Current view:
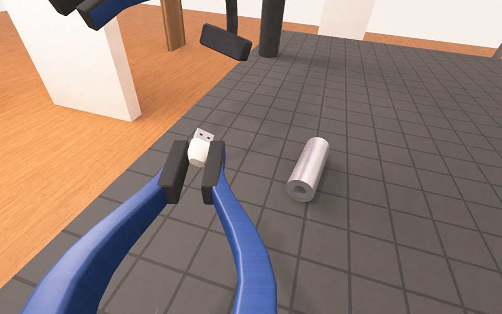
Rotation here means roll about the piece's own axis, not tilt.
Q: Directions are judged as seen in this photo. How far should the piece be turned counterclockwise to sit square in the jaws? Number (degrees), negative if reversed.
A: +30.0

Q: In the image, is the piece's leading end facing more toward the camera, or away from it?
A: Away

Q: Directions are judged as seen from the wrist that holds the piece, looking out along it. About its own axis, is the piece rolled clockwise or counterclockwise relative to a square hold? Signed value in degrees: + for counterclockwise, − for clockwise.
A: -30.0

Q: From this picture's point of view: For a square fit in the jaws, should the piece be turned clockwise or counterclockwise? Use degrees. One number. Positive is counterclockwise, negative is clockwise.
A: +30.0

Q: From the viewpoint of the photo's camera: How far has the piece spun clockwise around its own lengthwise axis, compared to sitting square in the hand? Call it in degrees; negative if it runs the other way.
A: +30.0
